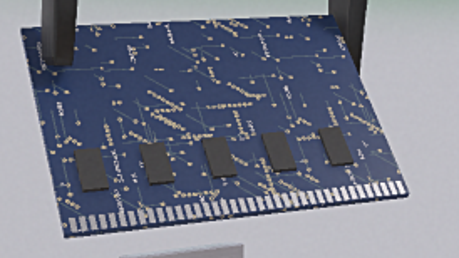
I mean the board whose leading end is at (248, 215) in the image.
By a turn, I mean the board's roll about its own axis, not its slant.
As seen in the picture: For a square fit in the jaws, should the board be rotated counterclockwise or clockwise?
clockwise
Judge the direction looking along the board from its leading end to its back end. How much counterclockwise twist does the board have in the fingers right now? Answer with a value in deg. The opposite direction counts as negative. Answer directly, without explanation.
10
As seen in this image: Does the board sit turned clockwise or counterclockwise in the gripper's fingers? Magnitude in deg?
counterclockwise, 10 degrees
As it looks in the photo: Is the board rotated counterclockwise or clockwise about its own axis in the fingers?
counterclockwise
